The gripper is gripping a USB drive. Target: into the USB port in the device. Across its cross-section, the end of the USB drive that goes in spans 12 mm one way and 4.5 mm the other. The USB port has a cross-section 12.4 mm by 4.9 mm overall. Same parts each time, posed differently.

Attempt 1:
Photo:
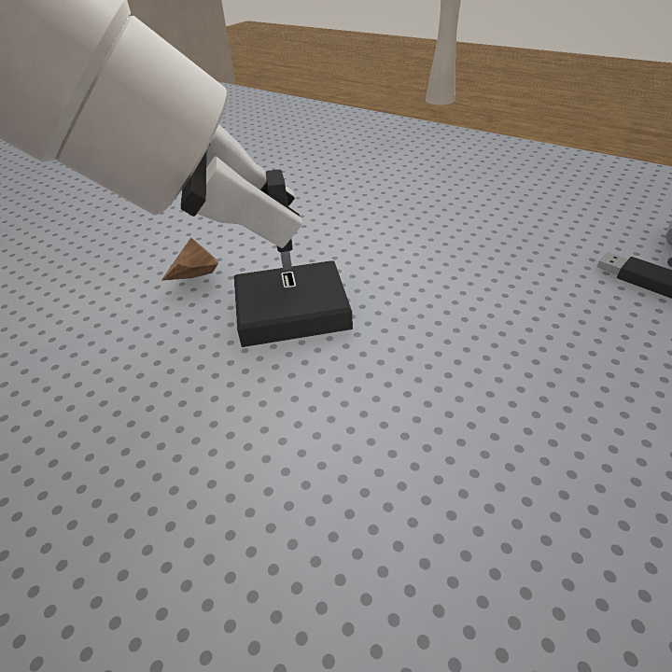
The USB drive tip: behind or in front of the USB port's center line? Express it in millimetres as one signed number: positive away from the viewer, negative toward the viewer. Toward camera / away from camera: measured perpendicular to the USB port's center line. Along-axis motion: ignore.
0.0
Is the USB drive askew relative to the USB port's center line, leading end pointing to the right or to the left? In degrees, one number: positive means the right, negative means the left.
0
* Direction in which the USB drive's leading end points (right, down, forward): [0.04, 0.73, 0.68]

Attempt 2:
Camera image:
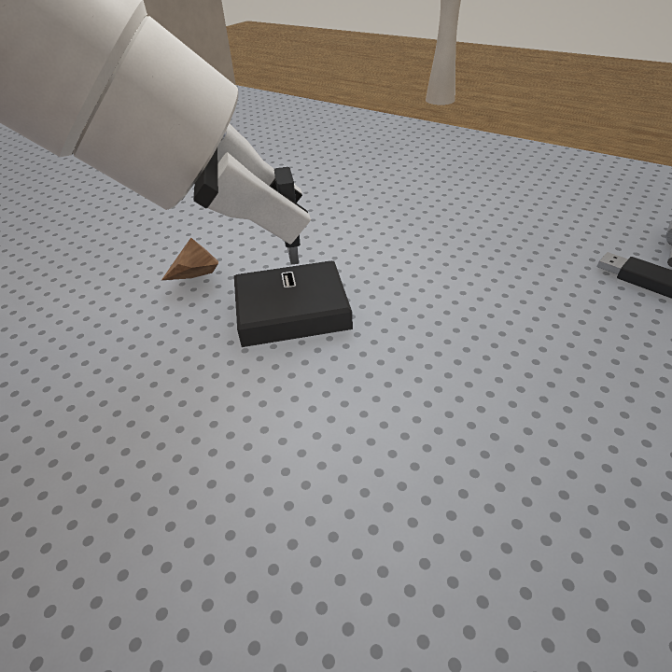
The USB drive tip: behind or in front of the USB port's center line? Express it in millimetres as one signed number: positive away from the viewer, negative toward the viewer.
6.4
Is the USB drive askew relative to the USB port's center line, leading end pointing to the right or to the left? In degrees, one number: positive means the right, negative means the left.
0
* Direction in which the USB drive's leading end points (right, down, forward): [0.03, 0.70, 0.72]

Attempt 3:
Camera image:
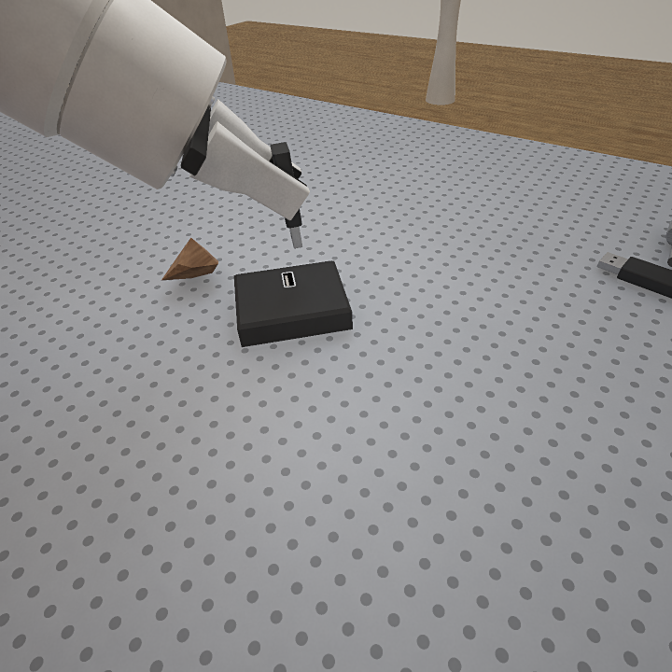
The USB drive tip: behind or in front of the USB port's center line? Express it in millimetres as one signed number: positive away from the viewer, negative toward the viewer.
0.2
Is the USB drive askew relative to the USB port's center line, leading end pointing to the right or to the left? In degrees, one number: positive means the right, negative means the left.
4
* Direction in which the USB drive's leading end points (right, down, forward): [0.11, 0.78, 0.62]

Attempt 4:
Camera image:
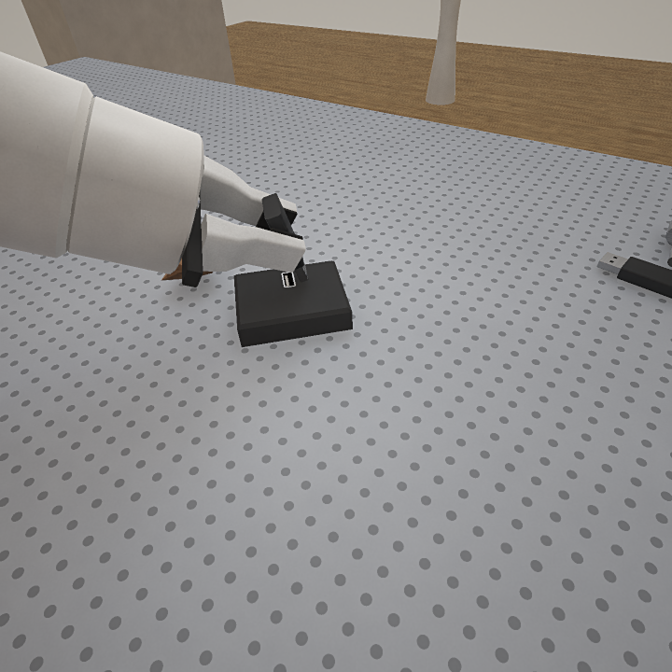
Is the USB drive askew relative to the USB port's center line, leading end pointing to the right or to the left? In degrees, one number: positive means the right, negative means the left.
14
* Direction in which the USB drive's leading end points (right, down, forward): [0.25, 0.54, 0.80]

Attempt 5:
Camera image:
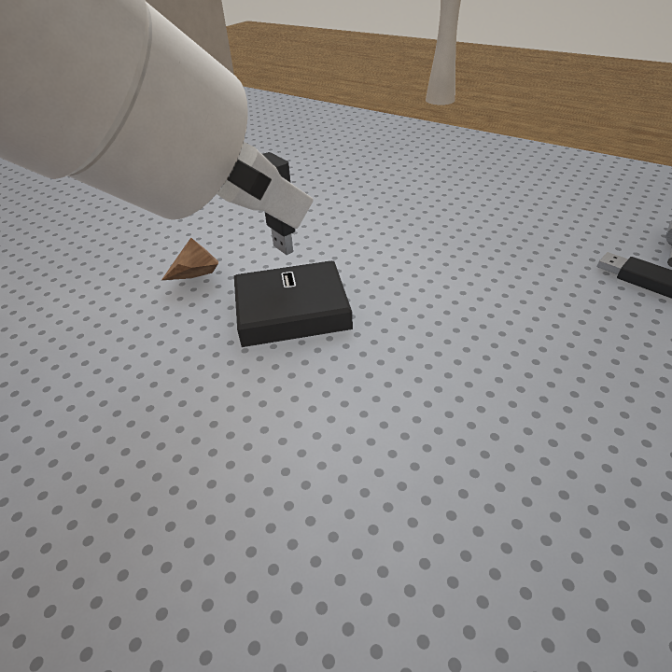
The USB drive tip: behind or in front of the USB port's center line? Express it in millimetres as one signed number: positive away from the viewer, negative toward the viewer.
2.2
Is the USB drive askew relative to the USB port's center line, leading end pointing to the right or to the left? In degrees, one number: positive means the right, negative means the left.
-1
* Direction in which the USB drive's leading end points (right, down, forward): [0.03, 0.73, 0.68]

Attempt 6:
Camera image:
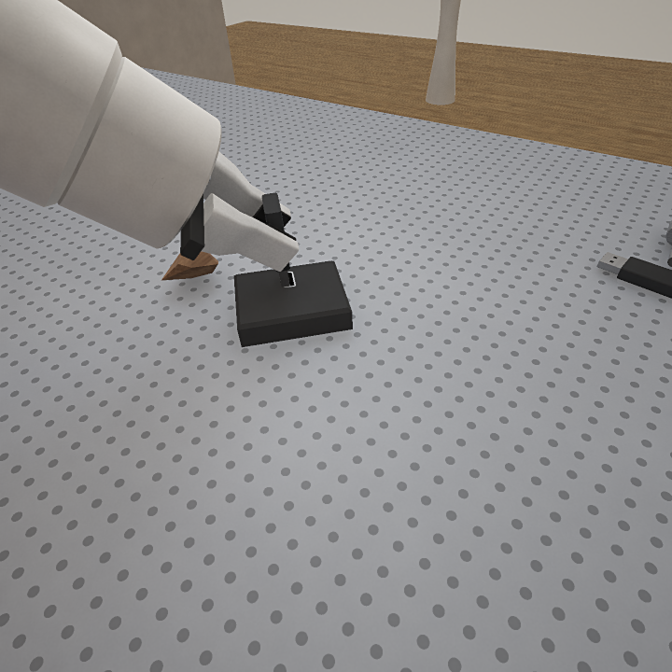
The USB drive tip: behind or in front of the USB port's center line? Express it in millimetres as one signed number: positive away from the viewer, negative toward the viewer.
-0.3
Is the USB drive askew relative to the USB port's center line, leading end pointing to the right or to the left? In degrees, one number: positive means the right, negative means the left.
1
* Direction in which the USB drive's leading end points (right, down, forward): [0.04, 0.66, 0.75]

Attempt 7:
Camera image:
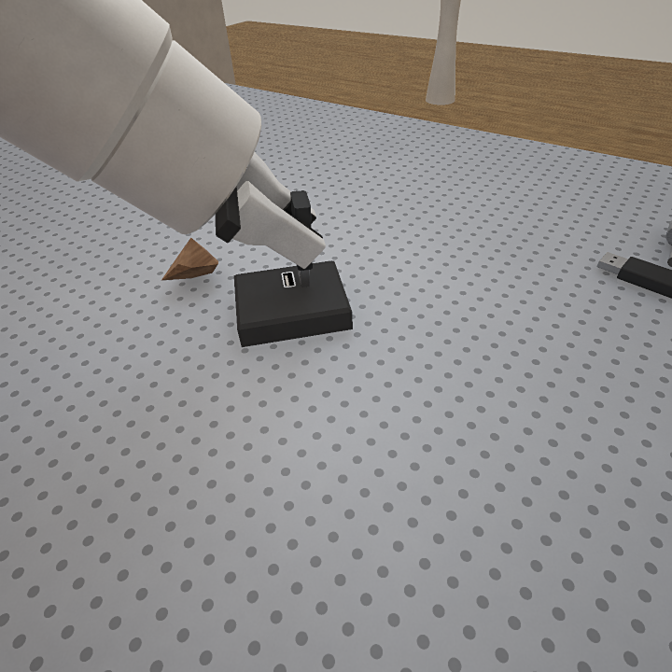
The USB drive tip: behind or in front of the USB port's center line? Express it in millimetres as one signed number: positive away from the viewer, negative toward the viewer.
-3.6
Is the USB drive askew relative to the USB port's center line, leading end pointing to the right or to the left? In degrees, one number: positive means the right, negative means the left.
-3
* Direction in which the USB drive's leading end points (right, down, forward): [-0.01, 0.71, 0.70]

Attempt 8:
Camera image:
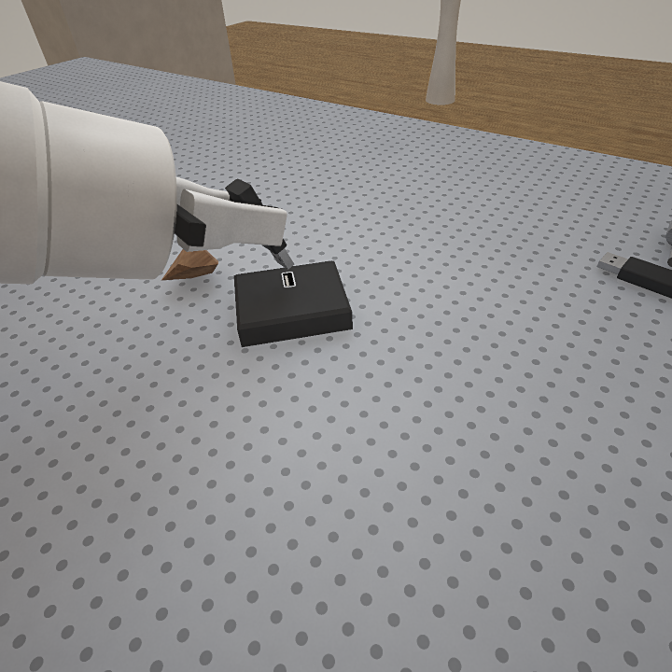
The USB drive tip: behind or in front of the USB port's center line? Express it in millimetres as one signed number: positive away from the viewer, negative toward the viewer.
-3.3
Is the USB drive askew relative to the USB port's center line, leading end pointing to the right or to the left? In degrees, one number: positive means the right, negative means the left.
21
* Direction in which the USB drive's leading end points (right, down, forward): [0.39, 0.63, 0.67]
